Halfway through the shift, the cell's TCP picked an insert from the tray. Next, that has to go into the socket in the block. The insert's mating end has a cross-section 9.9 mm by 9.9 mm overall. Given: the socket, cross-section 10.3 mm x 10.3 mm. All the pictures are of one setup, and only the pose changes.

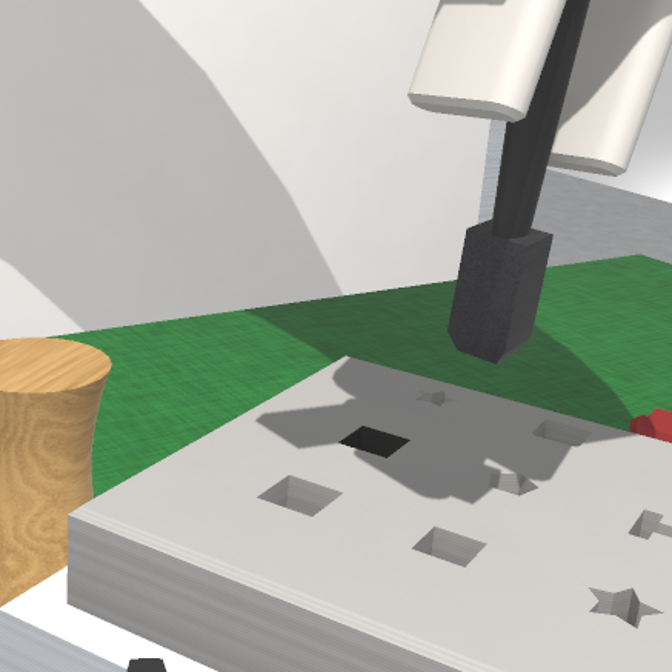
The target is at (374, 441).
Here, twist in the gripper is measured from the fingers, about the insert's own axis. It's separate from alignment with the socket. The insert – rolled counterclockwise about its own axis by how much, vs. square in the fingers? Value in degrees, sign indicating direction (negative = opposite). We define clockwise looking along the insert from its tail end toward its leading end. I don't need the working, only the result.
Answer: 23
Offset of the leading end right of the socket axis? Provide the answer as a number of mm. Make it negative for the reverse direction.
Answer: 17.0
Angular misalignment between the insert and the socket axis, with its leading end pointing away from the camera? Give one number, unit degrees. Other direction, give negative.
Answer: 2
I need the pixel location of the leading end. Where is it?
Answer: (485, 351)

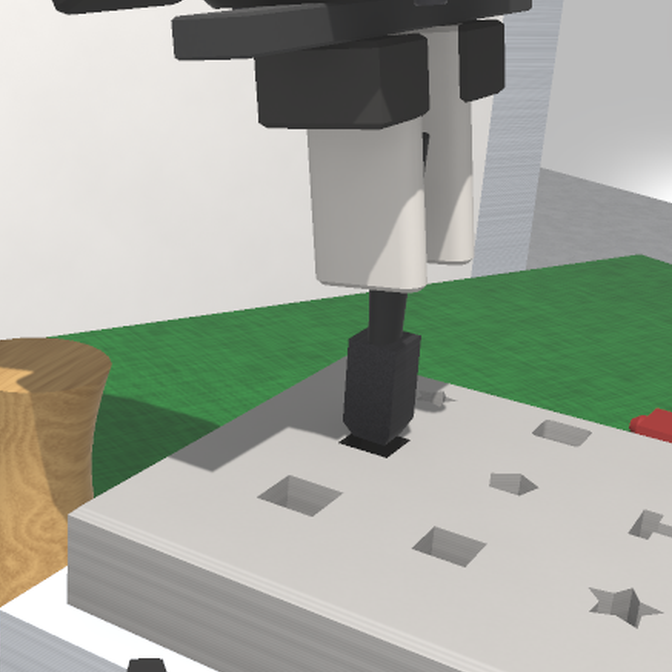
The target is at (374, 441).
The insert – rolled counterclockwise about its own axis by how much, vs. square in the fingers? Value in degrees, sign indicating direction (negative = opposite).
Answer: 0
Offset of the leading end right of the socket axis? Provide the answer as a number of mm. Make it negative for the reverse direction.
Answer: 0.4
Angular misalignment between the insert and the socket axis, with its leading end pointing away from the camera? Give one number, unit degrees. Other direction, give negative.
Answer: 3
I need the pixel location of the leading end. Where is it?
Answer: (377, 434)

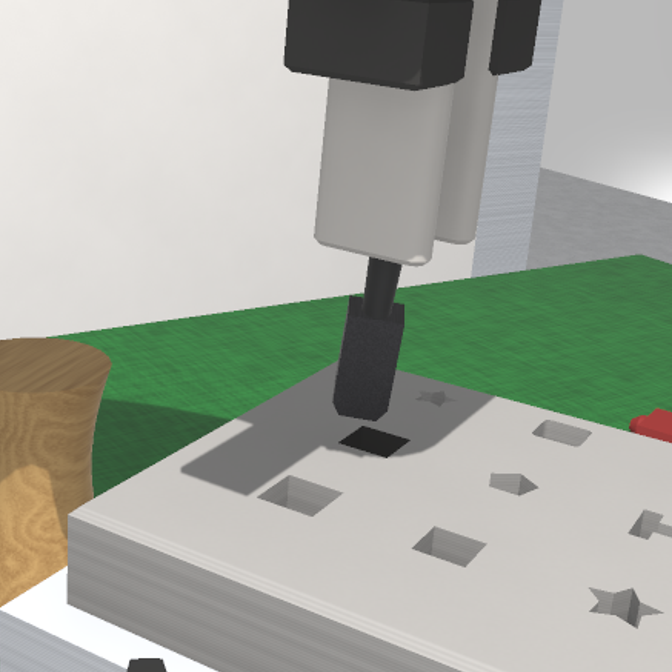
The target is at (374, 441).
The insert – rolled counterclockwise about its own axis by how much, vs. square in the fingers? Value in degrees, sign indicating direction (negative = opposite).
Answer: 27
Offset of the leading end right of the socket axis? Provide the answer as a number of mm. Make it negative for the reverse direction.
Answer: -3.6
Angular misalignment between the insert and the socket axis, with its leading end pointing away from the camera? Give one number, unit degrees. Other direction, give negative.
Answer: 3
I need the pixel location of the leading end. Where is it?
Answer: (357, 410)

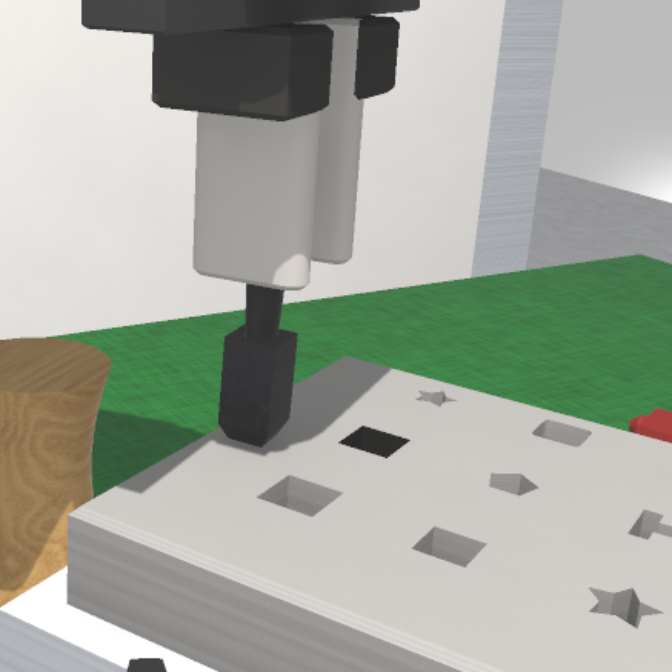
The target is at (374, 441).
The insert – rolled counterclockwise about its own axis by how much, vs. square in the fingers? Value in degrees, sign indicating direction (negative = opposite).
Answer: 0
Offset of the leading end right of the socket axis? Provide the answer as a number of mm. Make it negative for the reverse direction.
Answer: -22.6
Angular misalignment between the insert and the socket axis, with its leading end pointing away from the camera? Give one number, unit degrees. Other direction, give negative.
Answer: 1
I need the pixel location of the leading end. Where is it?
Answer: (252, 436)

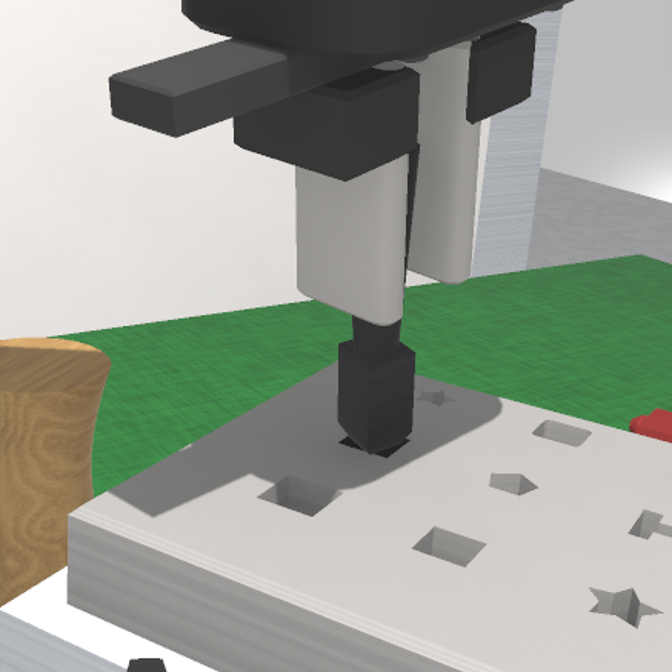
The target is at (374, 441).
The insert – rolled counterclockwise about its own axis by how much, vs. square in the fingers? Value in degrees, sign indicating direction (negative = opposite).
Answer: -17
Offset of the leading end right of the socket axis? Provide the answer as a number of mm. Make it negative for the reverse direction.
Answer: 0.0
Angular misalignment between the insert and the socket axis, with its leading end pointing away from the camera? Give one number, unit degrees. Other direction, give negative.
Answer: 11
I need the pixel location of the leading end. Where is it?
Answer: (374, 440)

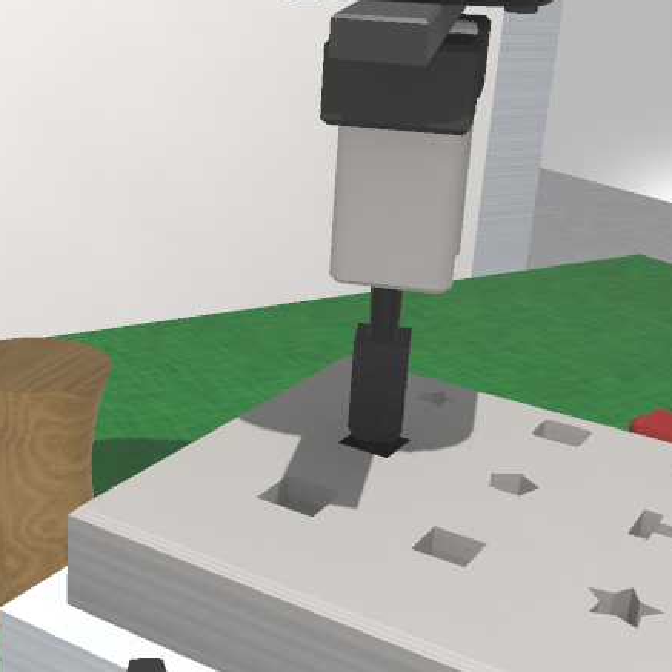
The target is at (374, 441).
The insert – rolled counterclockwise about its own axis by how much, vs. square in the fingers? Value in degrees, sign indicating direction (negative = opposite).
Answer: 3
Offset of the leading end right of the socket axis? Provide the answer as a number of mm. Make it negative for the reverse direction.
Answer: 0.0
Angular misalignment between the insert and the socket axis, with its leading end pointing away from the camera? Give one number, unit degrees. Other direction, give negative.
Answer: 2
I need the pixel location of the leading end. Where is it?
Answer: (375, 433)

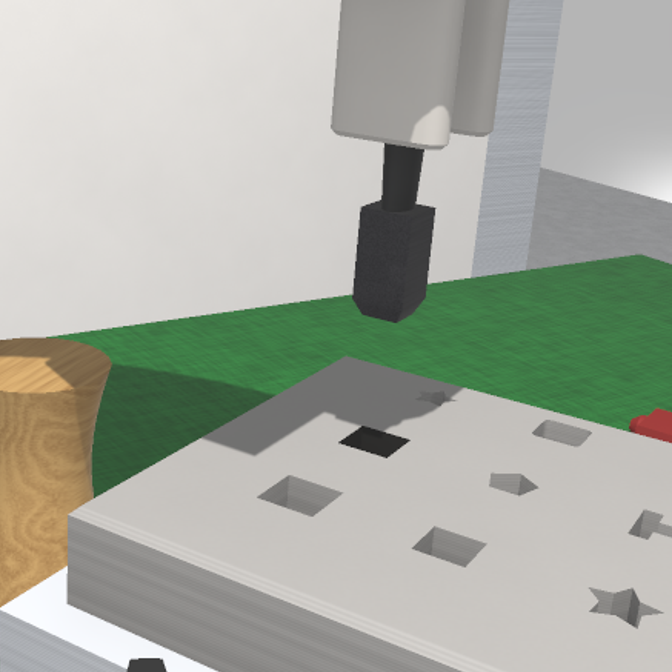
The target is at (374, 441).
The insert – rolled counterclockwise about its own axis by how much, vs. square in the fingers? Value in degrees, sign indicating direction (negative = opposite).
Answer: 0
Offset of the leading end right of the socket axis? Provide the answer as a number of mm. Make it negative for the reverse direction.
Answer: 0.0
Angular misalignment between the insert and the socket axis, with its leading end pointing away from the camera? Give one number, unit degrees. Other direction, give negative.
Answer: 0
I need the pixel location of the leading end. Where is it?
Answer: (387, 314)
